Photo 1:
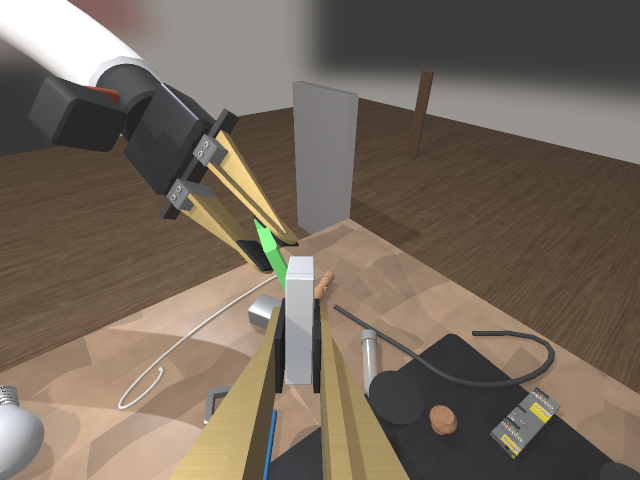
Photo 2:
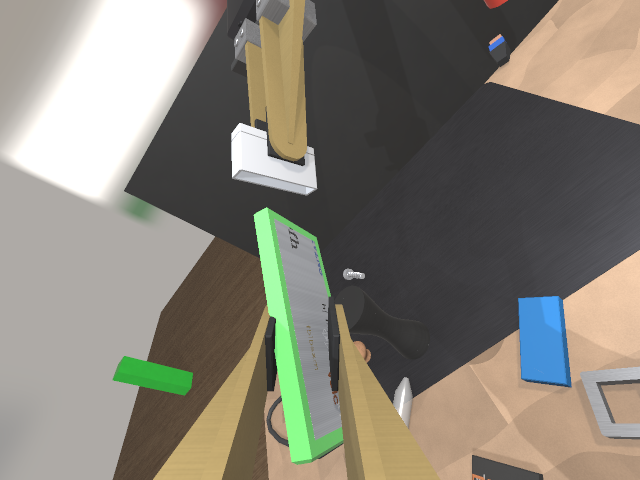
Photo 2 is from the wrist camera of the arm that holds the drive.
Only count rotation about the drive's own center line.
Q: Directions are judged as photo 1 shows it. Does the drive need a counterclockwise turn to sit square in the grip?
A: yes
